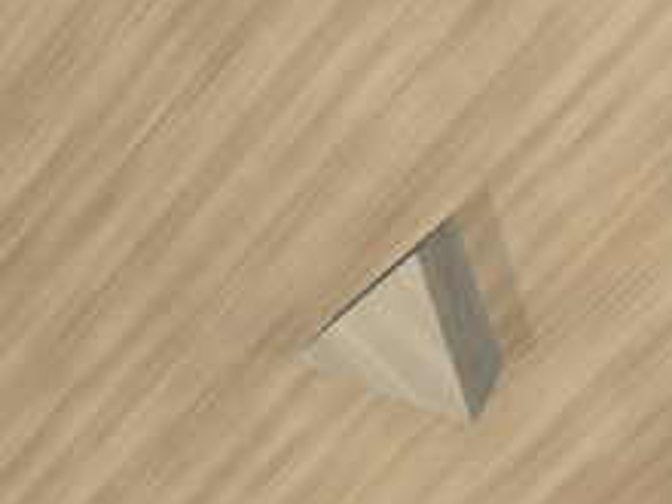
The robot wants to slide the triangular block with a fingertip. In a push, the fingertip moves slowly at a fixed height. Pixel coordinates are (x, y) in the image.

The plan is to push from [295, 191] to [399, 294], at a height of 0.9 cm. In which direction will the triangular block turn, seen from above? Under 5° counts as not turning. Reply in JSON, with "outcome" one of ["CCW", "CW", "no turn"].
{"outcome": "no turn"}
